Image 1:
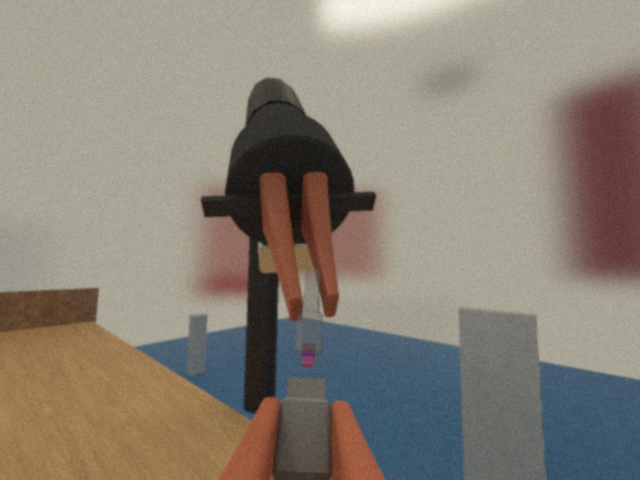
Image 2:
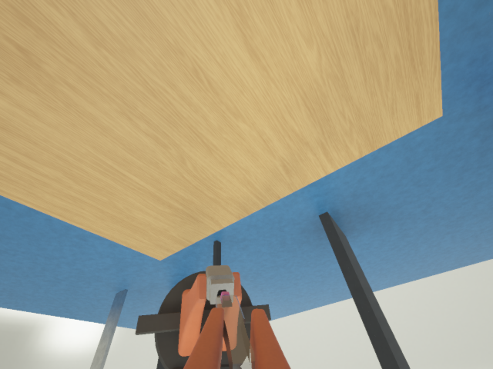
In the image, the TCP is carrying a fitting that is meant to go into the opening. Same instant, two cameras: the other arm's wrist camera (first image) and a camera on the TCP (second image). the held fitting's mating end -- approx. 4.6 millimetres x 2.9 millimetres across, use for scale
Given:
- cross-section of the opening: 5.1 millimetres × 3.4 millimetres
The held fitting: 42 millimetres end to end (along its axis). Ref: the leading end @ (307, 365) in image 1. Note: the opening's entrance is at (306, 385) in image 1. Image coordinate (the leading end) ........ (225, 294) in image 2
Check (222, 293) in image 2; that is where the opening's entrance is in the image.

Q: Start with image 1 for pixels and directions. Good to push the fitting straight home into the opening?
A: Not yet. Swing the fitting's back end 3 degrees to the far side, pivoting on its leading end. Move the fitting 3.1 mm to the near side. Then push it straight in.
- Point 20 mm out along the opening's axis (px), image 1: (309, 330)
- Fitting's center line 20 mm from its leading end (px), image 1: (310, 315)
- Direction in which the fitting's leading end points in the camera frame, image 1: [-0.01, 0.67, -0.75]
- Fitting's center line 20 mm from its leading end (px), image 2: (231, 322)
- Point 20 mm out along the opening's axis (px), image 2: (228, 316)
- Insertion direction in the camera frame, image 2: [-0.24, 0.04, 0.97]
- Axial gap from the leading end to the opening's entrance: 7.9 mm
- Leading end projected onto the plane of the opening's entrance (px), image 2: (222, 287)
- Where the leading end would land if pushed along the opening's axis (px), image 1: (306, 389)
